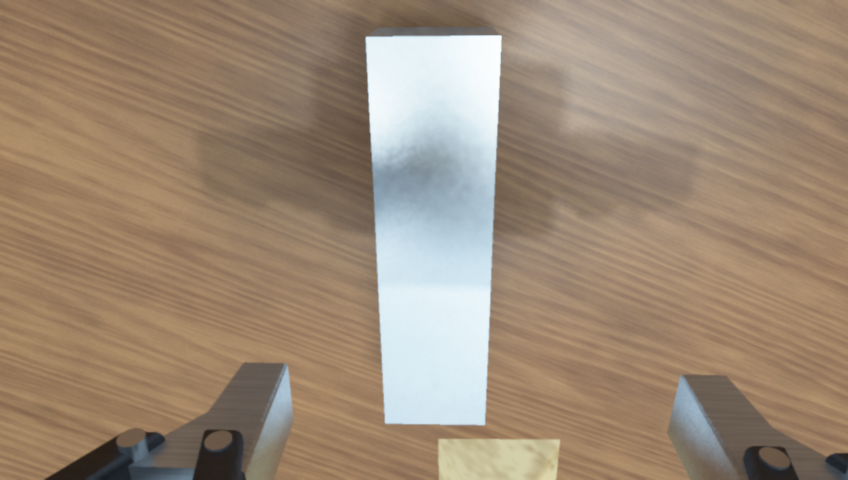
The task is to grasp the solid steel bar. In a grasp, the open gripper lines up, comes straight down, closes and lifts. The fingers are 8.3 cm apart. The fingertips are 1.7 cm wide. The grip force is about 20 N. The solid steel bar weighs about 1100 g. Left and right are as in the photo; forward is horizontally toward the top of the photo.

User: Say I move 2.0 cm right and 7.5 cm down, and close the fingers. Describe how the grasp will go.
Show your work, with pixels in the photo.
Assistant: Open fingertips: (404, 249) and (654, 254)
Their height above the table: 1.4 cm
Way in: a finger hits the solid steel bar at (400, 246).
Answer: A finger hits the solid steel bar on the way in.

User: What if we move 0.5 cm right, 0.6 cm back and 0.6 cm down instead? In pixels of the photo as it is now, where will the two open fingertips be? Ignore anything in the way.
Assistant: (321, 396) and (681, 407)

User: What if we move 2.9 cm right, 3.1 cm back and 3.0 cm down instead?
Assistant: (428, 412) and (720, 420)
